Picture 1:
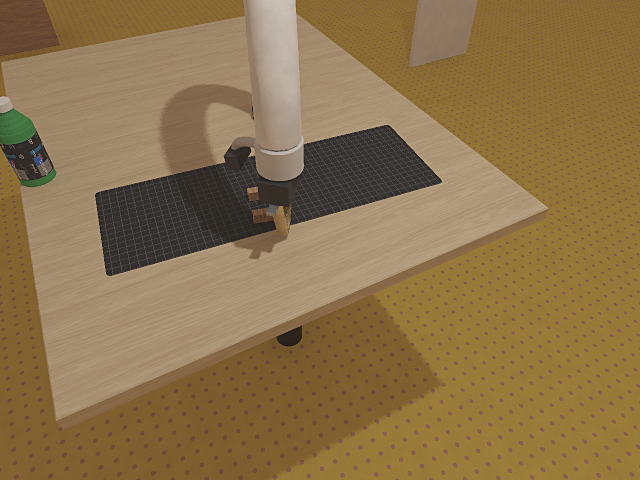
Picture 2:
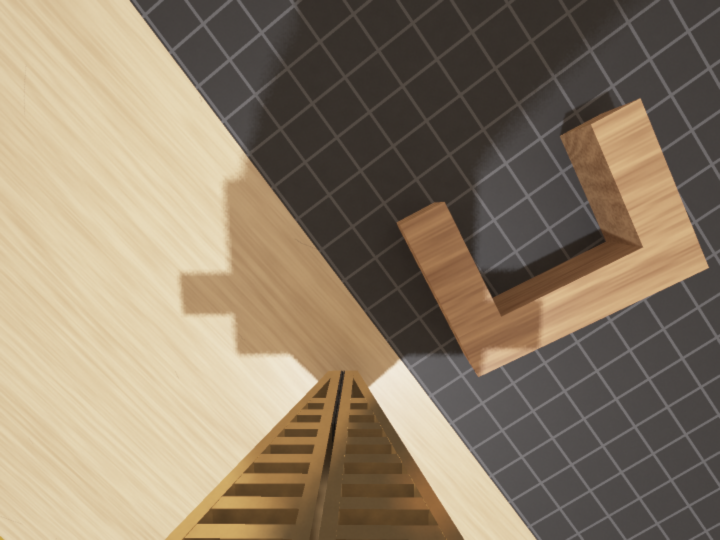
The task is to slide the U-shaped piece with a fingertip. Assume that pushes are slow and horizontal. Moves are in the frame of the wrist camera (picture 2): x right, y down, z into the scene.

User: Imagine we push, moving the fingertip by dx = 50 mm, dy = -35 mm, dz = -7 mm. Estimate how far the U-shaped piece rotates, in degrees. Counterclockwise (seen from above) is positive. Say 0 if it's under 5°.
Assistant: 0

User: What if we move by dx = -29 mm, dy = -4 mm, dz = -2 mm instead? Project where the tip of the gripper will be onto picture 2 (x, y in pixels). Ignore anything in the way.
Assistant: (257, 384)

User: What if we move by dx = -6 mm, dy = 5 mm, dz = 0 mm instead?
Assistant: (325, 408)

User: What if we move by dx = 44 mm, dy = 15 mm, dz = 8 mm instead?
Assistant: (466, 427)
